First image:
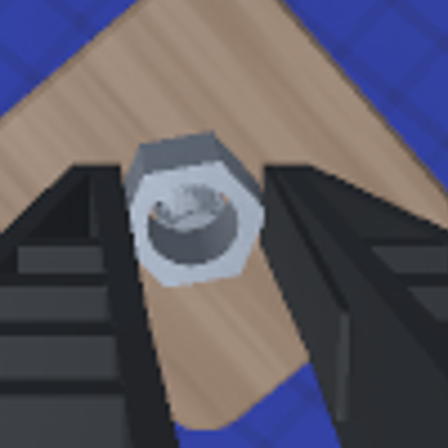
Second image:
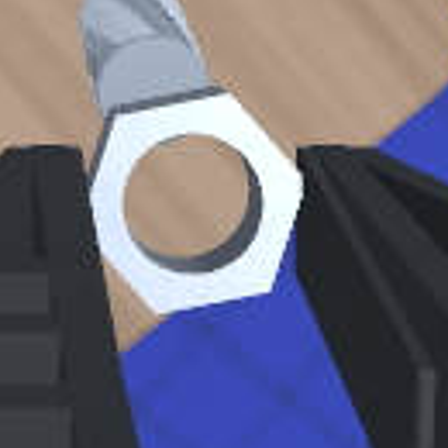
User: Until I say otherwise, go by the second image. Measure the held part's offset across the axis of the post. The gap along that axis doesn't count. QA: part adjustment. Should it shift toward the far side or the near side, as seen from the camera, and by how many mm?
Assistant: Near side, 6.6 mm
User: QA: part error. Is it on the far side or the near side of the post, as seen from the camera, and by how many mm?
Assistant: Far side, 6.6 mm
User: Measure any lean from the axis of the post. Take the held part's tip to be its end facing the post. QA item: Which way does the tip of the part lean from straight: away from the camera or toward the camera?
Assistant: The tip leans 11° away from the camera.
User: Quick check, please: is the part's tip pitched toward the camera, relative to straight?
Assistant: No
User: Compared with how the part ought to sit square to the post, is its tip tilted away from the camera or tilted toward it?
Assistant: Away from the camera
